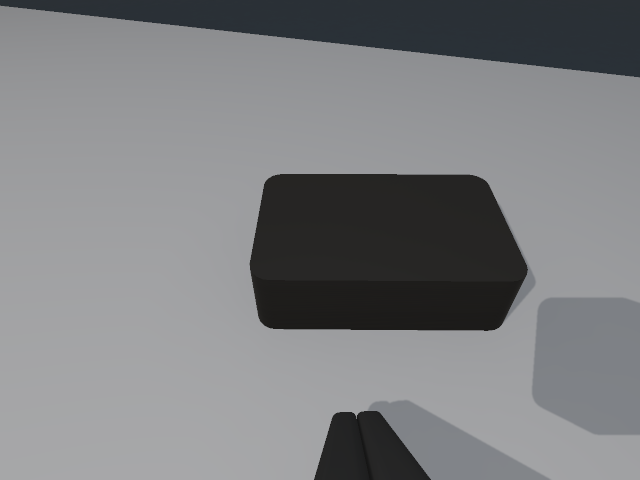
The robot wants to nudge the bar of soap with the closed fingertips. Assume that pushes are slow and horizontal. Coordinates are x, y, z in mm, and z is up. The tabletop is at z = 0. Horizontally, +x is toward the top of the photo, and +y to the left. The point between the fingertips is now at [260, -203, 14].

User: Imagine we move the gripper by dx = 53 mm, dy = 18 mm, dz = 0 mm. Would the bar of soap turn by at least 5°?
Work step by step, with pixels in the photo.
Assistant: The push goes from [356, 426] to [293, 266].
In the photo, it goes mostly up.
The center of mass is at [378, 246]. Projected to the push's height, it's at [378, 241].
The push's line passes left of the center of mass.
Pushing up, left of the center of mass, turns it clockwise.
Answer: Yes

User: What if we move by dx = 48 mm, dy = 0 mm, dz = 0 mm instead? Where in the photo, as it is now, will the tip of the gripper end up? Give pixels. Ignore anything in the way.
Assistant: [347, 276]
